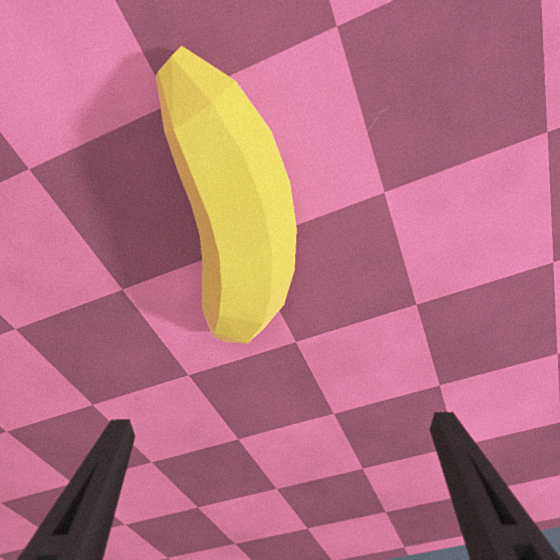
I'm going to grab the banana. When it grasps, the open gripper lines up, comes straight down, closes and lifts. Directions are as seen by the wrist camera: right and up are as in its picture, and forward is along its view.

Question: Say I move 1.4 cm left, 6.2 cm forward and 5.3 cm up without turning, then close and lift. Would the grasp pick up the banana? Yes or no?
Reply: Yes

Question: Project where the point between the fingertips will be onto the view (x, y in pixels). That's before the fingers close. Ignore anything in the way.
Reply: [244, 225]

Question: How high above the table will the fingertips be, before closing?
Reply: 1.0 cm
